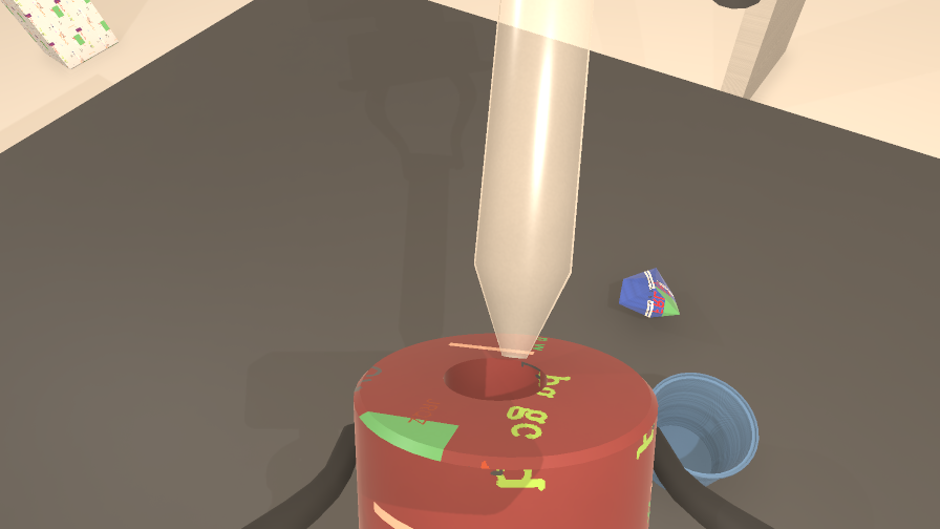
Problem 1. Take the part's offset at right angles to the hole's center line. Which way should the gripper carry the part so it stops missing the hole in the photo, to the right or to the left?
It should carry it to the left.

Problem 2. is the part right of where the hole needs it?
yes

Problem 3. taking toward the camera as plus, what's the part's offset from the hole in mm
-3.6 mm

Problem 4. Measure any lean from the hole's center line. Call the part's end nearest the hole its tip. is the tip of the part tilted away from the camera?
no

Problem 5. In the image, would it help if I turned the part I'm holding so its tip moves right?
Yes

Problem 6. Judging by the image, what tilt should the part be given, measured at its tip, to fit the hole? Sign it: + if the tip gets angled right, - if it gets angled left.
4°
